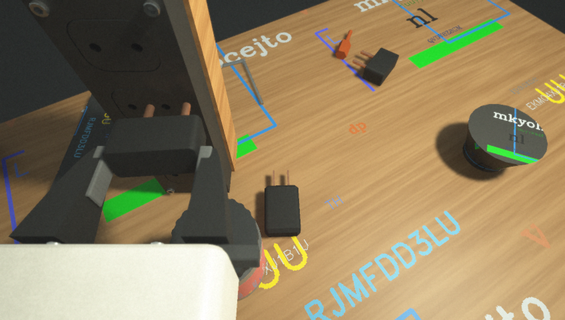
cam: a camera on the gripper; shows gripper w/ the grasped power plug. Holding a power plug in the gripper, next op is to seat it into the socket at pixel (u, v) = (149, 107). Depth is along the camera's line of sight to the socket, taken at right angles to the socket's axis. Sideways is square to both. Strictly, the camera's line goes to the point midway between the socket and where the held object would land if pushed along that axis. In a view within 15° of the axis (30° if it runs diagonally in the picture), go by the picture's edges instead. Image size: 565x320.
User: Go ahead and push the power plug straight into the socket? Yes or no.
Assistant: No. Swing the power plug's rear end 11° away from the camera, pivoting on its leading end. Move the power plug 9.5 mm left and 13.9 mm away from the camera. Then push it straight in.
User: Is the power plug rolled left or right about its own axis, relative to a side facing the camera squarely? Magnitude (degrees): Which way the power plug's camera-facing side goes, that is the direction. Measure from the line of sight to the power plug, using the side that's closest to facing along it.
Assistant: Left, 26°
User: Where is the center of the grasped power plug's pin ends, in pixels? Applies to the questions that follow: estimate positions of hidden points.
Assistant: [168, 106]
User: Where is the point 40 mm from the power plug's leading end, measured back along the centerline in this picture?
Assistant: [154, 162]
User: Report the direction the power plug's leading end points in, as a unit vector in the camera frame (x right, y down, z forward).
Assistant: [-0.08, -0.75, 0.65]
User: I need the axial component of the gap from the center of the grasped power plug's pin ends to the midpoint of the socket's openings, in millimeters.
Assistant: 6.1 mm
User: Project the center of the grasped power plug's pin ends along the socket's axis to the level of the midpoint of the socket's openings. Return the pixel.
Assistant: [170, 97]
